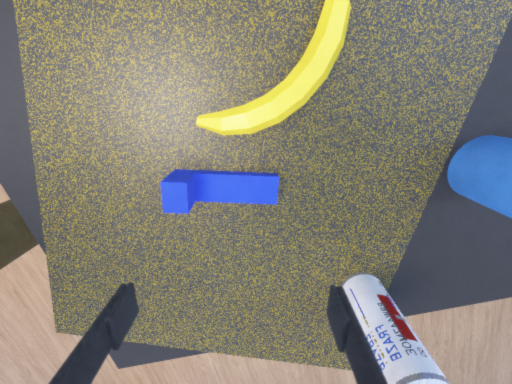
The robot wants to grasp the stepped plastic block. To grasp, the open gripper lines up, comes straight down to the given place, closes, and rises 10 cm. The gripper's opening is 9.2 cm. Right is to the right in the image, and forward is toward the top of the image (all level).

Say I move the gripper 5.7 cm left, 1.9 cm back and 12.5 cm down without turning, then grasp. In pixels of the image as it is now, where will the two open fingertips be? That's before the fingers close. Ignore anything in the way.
[138, 217] and [232, 218]

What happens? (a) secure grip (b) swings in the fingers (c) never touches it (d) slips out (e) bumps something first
c
